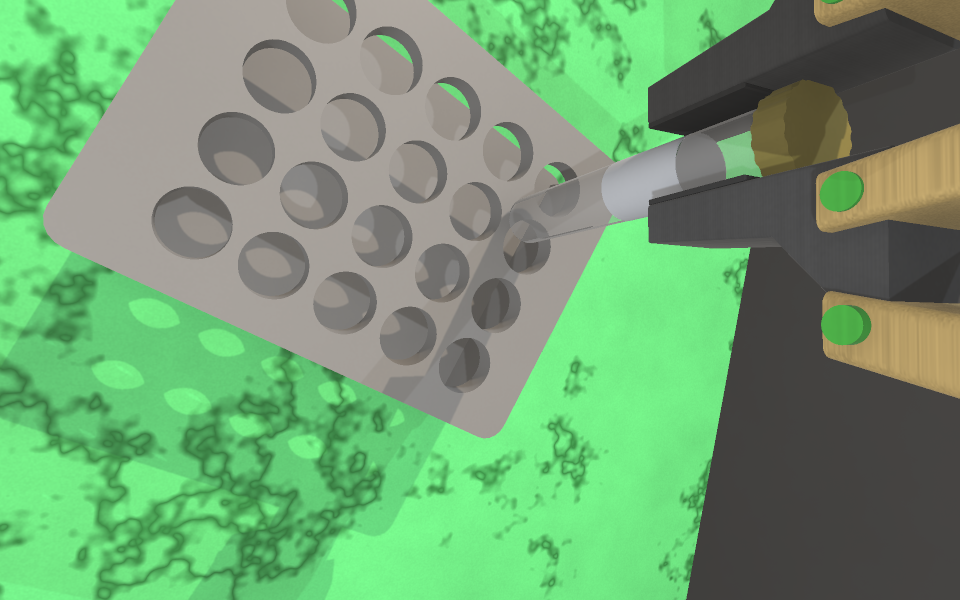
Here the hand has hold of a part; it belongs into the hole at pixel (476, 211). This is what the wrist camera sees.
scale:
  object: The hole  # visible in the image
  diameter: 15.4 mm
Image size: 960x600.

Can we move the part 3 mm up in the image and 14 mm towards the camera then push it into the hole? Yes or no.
No. Swing the part's tail end 9° down in the image, pivoting on its tip. Then make that move, and slide it straight in.
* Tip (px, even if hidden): [527, 220]
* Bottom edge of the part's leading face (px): [528, 241]
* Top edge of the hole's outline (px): [475, 182]
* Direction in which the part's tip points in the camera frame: [-0.43, 0.02, 0.90]
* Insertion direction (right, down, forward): [-0.43, -0.13, 0.89]
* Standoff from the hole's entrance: 3 mm
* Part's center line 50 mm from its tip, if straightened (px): [663, 219]
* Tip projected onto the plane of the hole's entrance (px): [521, 220]
